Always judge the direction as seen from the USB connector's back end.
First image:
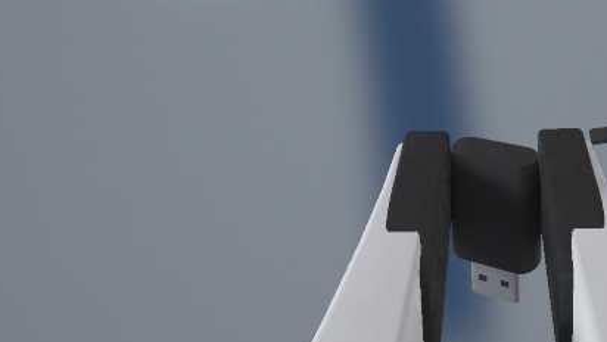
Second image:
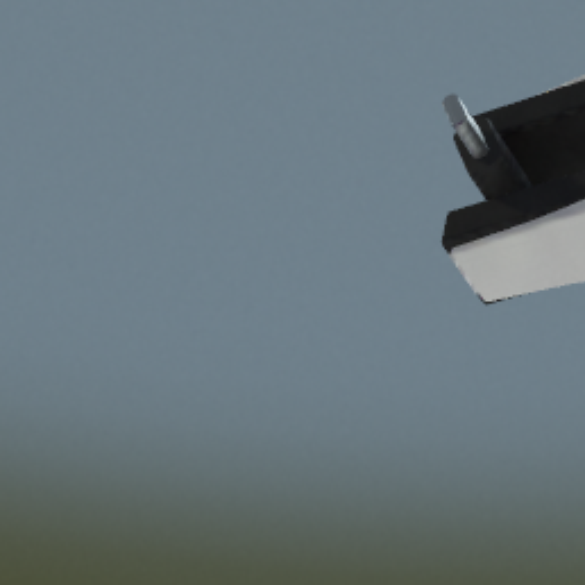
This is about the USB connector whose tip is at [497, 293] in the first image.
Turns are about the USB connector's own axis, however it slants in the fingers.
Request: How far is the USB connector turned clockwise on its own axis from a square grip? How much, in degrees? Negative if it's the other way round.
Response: +23.2
